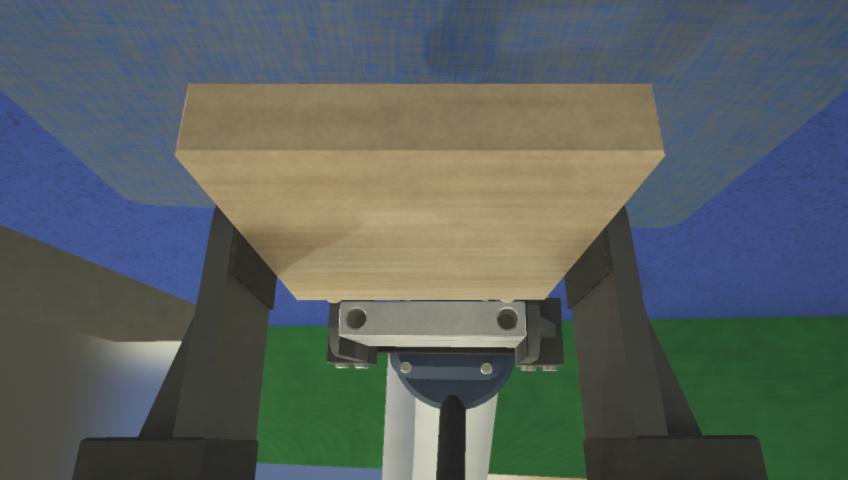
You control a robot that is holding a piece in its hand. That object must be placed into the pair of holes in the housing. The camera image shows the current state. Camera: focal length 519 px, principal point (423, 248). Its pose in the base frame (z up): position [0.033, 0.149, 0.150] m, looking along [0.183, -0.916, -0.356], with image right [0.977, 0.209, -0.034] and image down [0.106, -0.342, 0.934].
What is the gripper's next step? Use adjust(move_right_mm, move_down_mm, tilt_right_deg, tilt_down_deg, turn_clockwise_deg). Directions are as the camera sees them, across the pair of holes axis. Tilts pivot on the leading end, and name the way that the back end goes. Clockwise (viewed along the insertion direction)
adjust(0.7, 4.1, -6, 6, 1)
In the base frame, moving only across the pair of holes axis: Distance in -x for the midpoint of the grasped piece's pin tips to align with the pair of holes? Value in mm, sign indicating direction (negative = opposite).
-0.9
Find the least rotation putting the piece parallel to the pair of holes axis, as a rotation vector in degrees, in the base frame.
[6, 1, 6]
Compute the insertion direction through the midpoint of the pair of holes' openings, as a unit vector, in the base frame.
[0.31, -0.95, -0.11]
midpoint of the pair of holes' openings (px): (430, 318)
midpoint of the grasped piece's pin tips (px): (420, 294)
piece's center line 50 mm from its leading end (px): (420, 216)
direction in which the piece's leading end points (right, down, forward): [-0.01, 0.36, 0.93]
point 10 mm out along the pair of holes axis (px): (427, 314)
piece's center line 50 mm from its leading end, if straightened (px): (388, 245)
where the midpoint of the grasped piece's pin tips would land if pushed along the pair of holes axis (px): (428, 304)
